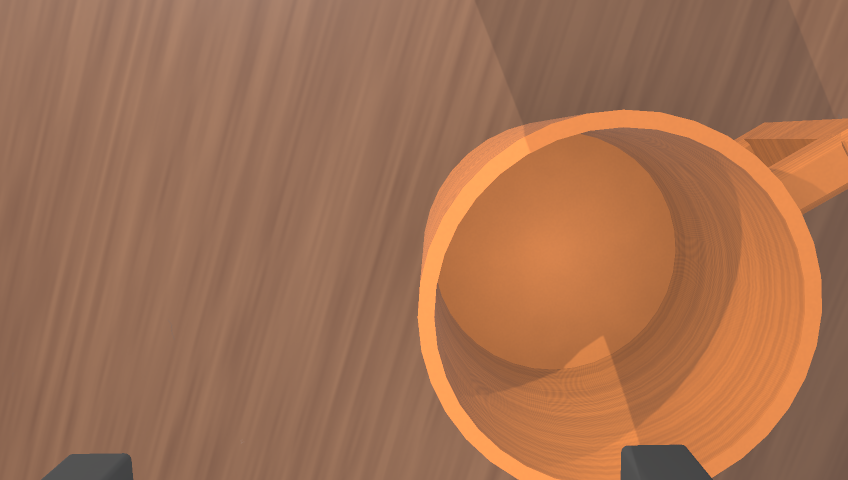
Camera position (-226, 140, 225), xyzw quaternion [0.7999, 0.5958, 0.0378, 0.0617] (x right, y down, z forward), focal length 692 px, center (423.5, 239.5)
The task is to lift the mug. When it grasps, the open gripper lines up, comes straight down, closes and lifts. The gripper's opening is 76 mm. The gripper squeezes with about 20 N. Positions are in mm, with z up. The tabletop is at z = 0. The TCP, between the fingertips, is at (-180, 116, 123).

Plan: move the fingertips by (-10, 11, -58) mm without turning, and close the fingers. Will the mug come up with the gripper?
Yes

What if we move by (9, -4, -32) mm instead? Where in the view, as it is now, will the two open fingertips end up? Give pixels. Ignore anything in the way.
(197, 444) and (569, 438)

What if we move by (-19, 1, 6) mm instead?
(77, 375) and (605, 366)

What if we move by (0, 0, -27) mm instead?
(192, 407) and (582, 401)

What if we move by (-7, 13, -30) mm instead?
(245, 352) and (633, 345)

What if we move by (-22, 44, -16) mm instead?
(368, 245) and (811, 236)

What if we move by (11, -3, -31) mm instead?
(204, 452) and (578, 446)
